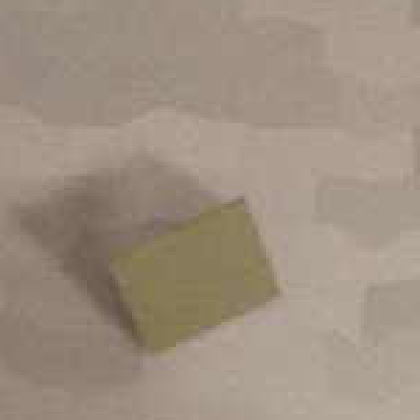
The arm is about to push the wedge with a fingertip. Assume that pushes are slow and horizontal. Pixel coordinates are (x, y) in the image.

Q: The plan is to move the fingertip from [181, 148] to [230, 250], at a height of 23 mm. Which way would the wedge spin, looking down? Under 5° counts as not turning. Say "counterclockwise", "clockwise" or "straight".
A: clockwise
